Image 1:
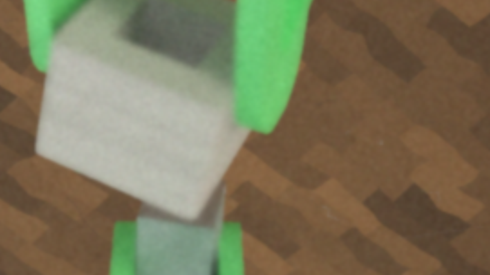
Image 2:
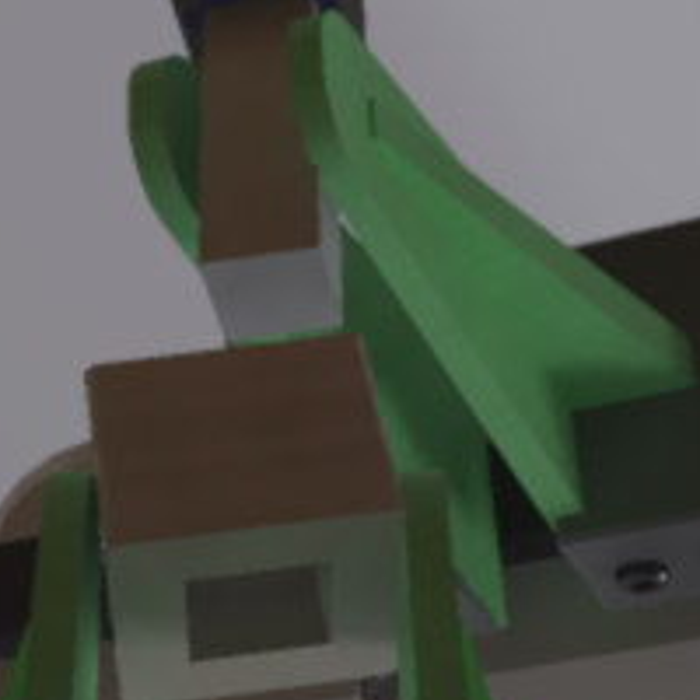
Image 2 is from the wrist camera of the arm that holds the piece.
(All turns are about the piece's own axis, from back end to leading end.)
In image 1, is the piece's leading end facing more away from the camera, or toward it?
Away
